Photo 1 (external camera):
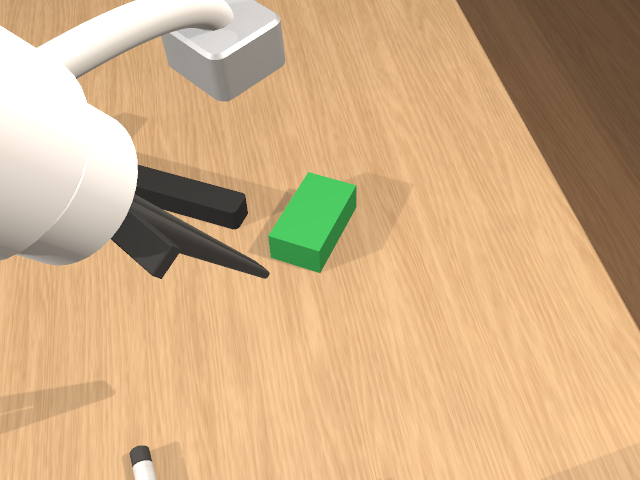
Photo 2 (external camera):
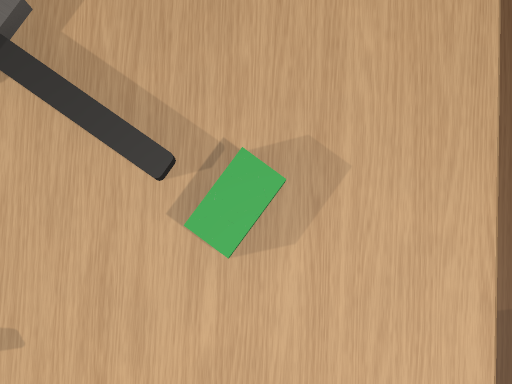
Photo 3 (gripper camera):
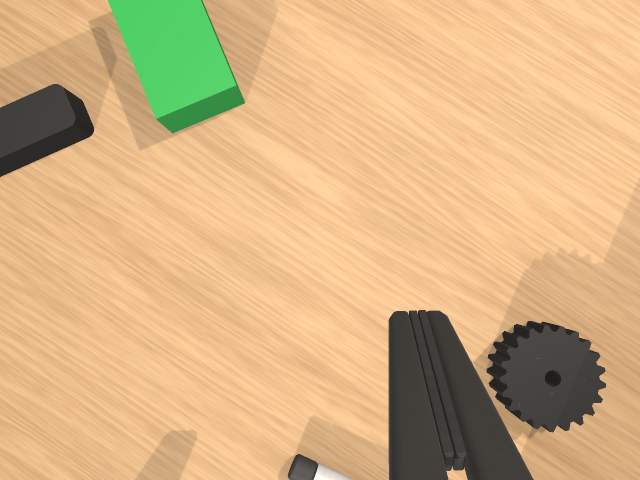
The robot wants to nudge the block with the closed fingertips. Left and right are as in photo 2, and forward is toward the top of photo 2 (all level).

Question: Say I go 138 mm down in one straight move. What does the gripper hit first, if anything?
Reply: The table
